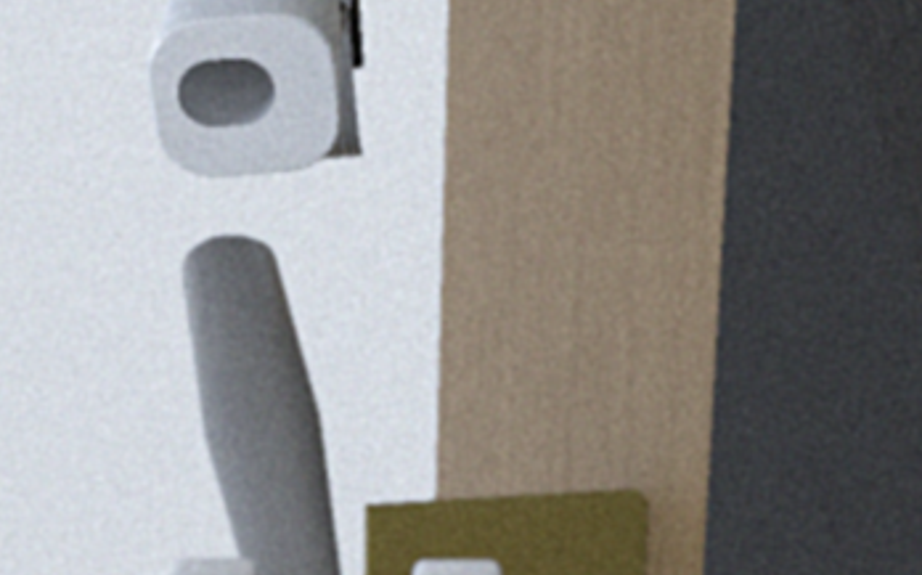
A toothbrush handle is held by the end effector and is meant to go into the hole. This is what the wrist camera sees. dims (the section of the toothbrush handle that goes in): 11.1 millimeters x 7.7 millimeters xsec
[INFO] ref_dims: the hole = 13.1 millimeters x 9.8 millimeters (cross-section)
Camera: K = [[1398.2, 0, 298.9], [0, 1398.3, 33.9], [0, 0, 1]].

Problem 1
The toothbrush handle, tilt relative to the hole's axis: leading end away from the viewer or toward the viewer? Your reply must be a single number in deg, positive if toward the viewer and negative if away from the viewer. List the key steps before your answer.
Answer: Leading end at (226, 252)
50 mm back along its center line: (285, 532)
If it were straight, that would be at (182, 553)
The difference has a component of 29.4 px toward the viewer
At about 9.68 px/mm, that's 29.4 / 9.68 = 3.0 mm
Its tail end leans asin(3.0 / 50) = 3° that way, so its leading end points away from the viewer
=> -3
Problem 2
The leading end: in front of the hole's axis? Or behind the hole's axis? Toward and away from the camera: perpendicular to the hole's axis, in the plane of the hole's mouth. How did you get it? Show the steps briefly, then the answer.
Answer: Leading end at (226, 252), hole at (226, 92)
Gap along the axis ≈ 26.7 mm
Pushed straight in, it lands at (240, 153)
Its miss has a component of 57.5 px away from the viewer
Scale that way ≈ 6.82 px/mm
Offset = 57.5 / 6.82 = 8.4 mm
=> Behind
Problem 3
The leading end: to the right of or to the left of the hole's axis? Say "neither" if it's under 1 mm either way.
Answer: Right
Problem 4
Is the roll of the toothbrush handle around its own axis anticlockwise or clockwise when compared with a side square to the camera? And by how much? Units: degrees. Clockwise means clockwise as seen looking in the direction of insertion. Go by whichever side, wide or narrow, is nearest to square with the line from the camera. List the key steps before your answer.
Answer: Across its leading end, its midline runs from (197, 255) to (254, 250)
Square to the camera, that would run from (198, 258) to (253, 246)
So it's rolled about 9° clockwise
=> Clockwise, 9°
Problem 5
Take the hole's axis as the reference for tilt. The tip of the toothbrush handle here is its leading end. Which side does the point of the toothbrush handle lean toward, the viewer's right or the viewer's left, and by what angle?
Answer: The viewer's left, 9°
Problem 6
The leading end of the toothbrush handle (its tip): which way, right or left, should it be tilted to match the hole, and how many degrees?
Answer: Right, 9°
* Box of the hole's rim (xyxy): [177, 57, 275, 127]
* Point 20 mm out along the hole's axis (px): (213, 159)
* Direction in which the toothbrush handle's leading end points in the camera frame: [-0.15, -0.32, 0.94]
